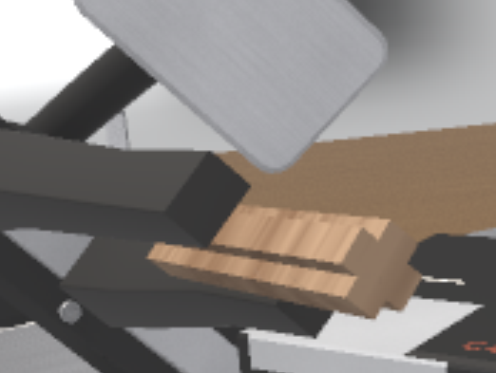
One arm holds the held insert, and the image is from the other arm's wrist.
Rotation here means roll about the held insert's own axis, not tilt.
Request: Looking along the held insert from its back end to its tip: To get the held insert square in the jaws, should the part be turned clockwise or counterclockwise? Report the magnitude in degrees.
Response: 4° counterclockwise

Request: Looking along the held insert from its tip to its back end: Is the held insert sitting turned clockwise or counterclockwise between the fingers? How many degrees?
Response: 4° counterclockwise

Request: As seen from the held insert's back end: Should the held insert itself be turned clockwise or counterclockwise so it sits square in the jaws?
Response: Counterclockwise
